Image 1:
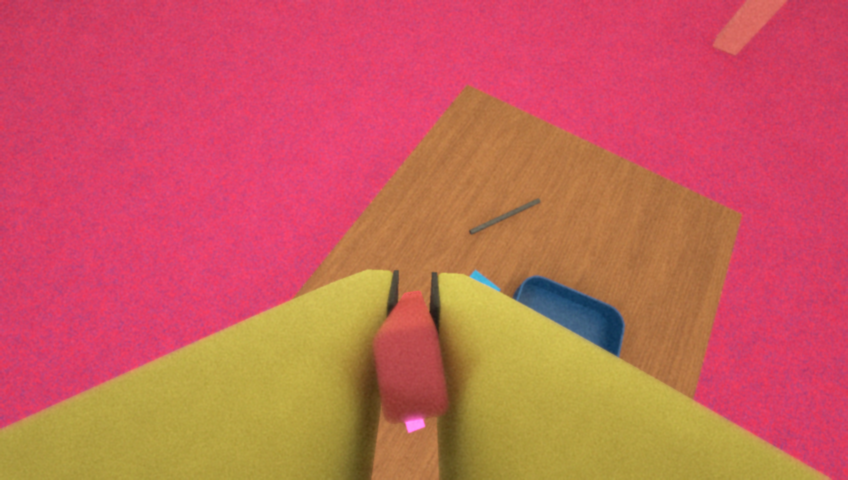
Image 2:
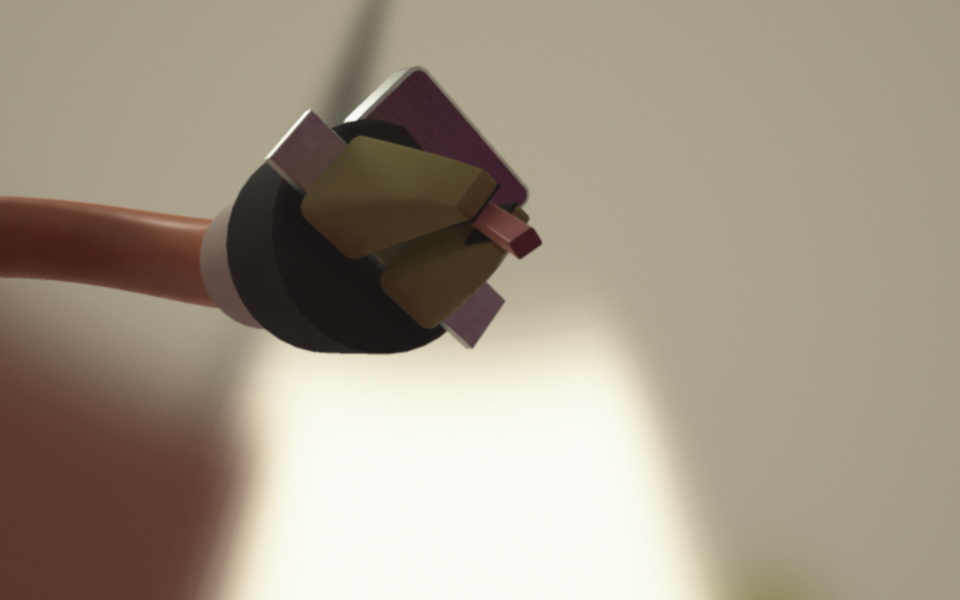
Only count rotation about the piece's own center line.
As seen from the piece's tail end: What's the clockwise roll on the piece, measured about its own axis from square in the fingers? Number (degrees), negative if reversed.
-11.6
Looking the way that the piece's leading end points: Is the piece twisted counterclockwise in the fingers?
yes
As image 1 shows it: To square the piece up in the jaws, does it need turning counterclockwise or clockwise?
clockwise
